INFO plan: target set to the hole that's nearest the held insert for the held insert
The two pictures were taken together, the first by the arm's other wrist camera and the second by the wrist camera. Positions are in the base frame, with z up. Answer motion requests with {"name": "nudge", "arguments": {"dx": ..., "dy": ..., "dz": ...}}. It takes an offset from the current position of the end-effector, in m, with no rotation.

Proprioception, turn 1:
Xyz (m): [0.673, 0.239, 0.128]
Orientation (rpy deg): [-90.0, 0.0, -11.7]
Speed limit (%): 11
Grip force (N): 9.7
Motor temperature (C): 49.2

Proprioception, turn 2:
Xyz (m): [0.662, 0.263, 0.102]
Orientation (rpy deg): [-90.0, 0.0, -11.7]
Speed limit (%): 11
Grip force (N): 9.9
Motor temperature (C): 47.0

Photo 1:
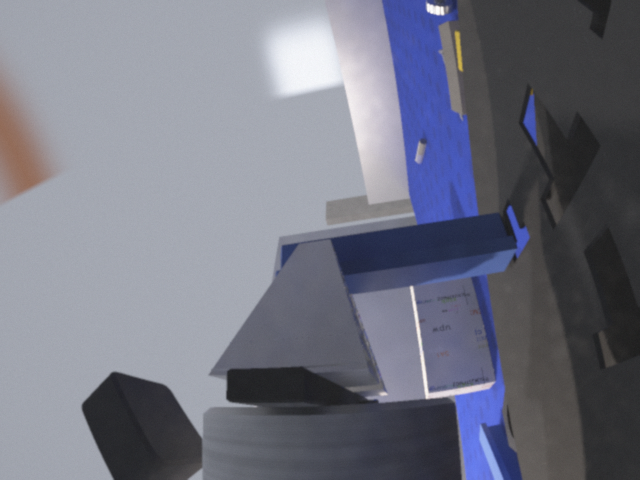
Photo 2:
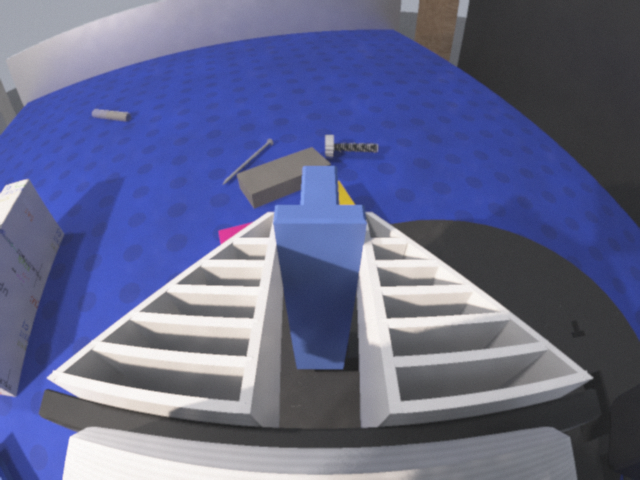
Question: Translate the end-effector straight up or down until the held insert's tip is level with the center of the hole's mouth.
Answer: {"name": "nudge", "arguments": {"dx": 0.000, "dy": 0.000, "dz": -0.001}}
